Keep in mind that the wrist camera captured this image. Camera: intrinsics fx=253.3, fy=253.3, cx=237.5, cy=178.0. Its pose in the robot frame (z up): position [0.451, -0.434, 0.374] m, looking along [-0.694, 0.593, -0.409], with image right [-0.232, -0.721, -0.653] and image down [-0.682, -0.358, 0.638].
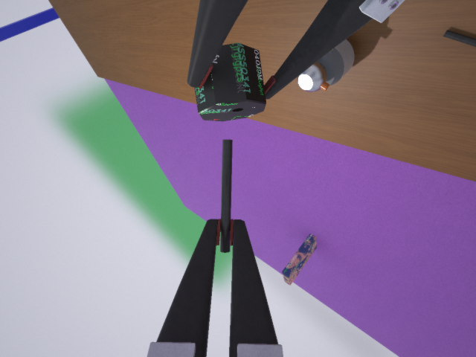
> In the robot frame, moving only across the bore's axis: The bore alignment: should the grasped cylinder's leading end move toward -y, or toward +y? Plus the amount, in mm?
-y, 5.7 mm
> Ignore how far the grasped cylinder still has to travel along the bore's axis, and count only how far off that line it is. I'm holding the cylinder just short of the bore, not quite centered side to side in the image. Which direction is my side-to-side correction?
Rightward.
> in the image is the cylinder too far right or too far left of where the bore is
too far left
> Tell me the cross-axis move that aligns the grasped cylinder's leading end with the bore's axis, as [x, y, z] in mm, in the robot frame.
[-1.7, -5.7, -7.0]
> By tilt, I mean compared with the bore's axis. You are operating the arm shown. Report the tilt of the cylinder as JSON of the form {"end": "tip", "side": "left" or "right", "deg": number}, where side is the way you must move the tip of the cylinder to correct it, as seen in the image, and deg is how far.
{"end": "tip", "side": "left", "deg": 9}
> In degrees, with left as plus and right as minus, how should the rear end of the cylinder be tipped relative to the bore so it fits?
-9°
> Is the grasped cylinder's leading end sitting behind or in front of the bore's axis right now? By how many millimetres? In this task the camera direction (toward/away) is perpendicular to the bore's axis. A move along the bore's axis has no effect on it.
Can't tell exactly from this view: probably between 6.0 mm in front and 4.0 mm behind. I'd look again from closer, or from another side.
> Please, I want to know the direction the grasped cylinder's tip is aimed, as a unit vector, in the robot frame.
[0.69, 0.33, -0.64]
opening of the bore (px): (237, 109)
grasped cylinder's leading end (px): (227, 140)
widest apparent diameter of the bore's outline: 12 px
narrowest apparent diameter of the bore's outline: 3 px
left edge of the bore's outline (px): (232, 110)
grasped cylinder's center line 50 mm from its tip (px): (225, 219)
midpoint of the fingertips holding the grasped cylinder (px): (225, 221)
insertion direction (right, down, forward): [-0.14, -0.99, 0.00]
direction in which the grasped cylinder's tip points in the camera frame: [0.02, -1.00, -0.02]
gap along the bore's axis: 17.9 mm
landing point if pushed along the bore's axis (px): (223, 111)
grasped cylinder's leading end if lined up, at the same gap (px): (241, 138)
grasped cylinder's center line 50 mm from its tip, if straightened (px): (238, 219)
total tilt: 10 deg
